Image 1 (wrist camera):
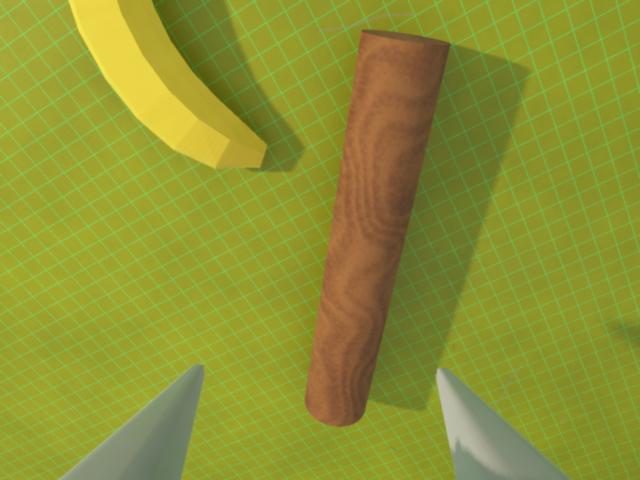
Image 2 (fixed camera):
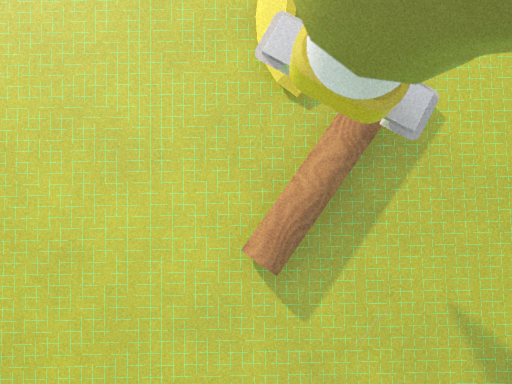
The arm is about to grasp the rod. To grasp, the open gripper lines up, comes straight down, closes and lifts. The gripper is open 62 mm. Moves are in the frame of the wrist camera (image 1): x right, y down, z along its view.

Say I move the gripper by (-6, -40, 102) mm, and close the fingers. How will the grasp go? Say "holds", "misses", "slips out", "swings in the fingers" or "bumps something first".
bumps something first
